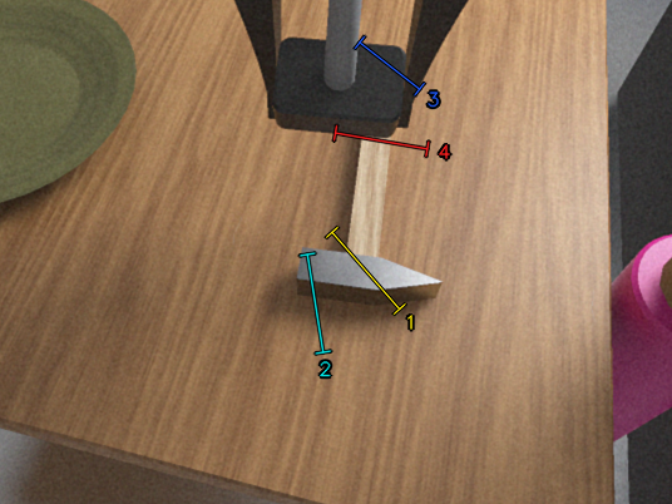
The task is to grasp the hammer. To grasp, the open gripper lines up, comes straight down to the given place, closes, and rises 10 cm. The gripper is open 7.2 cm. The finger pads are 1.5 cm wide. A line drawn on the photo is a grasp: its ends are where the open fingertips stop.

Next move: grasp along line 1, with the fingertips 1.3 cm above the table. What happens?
It's held firmly, and lifts cleanly.
